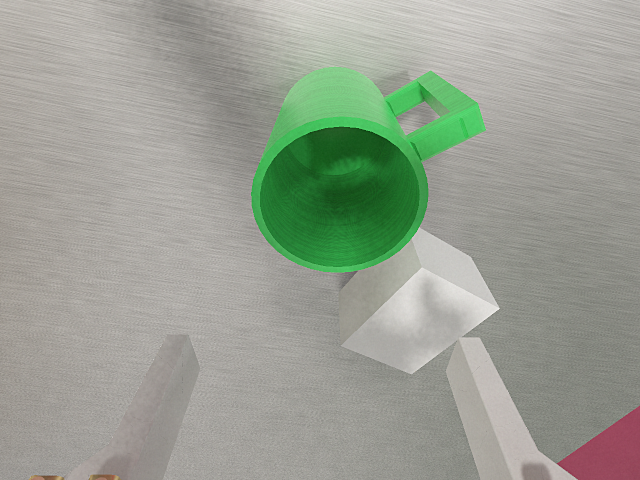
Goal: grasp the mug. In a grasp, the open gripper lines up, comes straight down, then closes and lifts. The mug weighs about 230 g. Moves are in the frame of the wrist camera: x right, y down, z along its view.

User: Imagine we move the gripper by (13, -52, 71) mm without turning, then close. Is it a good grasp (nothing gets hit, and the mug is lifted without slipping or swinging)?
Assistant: No

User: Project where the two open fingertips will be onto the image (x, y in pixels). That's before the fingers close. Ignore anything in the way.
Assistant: (262, 222) and (426, 223)

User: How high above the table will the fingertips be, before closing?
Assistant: 62 mm
